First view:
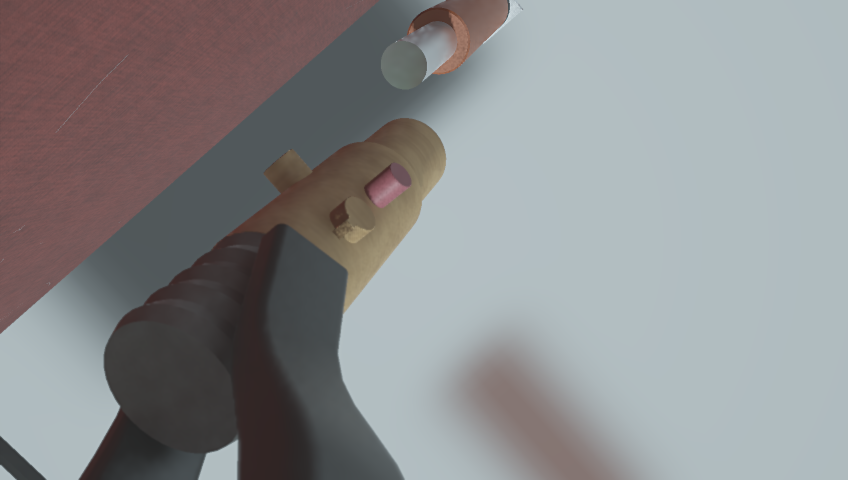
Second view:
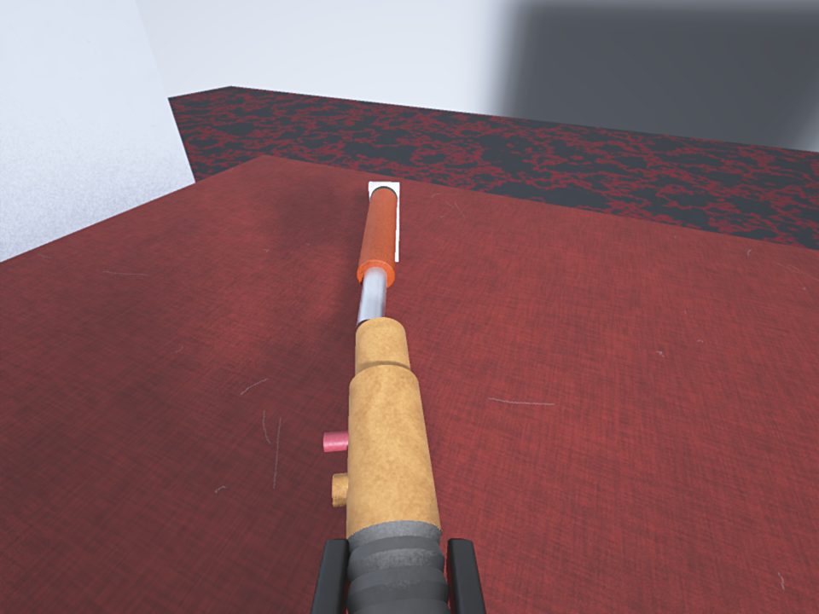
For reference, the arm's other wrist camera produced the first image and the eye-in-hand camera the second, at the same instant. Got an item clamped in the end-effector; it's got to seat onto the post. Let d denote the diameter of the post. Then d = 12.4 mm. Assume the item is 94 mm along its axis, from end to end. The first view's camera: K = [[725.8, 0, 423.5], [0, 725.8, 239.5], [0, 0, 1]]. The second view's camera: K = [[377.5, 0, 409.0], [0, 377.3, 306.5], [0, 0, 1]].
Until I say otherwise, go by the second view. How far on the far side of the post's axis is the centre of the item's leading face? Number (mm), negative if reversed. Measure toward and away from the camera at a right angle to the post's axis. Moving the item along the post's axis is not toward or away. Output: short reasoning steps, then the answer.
The second view: leading end at (380, 335), post at (369, 329)
The first view: leading end at (409, 155), post at (403, 65)
Let g be the gap along the axis, d the offset away from the second view's camera, and s the offset to the right in the second view
s ≈ 4.6 mm
In the second view it looks 1.7 mm out along the axis: 0.67 g + 0.74 d - 0.01 s = 1.7
In the first view it looks 17.9 mm across the axis (down is positive): -1.0 d + 0.01 s = 17.9
Solving: g = 22.3 mm, d = -17.9 mm
=> -17.9
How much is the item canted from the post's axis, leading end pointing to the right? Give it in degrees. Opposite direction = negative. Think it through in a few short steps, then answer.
Leading end at (380, 335)
50 mm back along its center line: (389, 462)
If it were straight, that would be at (371, 460)
The difference has a component of 18.1 px to the right
At about 3.67 px/mm, that's 18.1 / 3.67 = 4.9 mm
Its tail end leans asin(4.9 / 50) = 6° that way, so its leading end points to the left
=> -6
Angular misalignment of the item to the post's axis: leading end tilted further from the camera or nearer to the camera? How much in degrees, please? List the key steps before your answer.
Leading end at (380, 335)
50 mm back along its center line: (389, 462)
If it were straight, that would be at (371, 460)
The difference has a component of 1.6 px further from the camera
At about 1.95 px/mm, that's 1.6 / 1.95 = 0.8 mm
Its tail end leans asin(0.8 / 50) = 1° that way, so its leading end points nearer to the camera
=> nearer, 1 deg
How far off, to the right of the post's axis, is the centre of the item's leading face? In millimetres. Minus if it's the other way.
+4.6
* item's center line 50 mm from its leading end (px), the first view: (318, 244)
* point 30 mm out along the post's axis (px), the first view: (370, 88)
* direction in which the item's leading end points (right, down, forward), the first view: [0.31, -0.42, 0.85]
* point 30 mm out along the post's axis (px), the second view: (364, 381)
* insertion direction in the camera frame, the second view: [-0.01, -0.62, 0.78]
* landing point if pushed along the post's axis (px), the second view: (383, 299)
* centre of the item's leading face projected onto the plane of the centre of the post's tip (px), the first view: (429, 131)
